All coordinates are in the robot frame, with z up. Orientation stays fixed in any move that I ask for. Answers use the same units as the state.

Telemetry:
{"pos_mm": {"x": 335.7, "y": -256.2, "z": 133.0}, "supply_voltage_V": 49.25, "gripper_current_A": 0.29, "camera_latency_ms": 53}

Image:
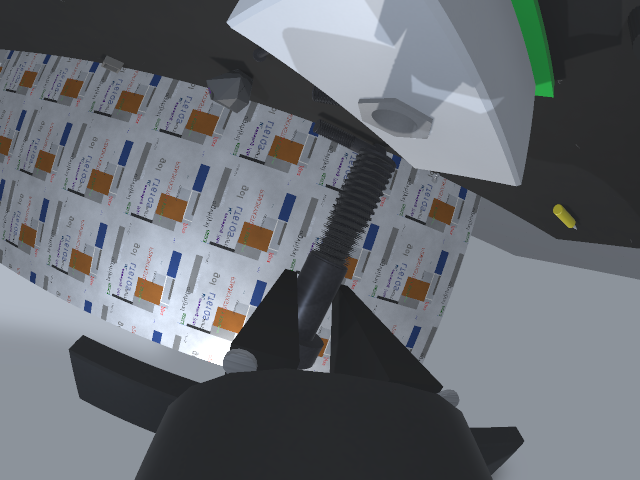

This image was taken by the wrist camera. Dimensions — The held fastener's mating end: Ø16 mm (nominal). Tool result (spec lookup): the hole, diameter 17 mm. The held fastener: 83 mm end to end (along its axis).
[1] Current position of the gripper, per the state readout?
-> {"x": 335.7, "y": -256.2, "z": 133.0}
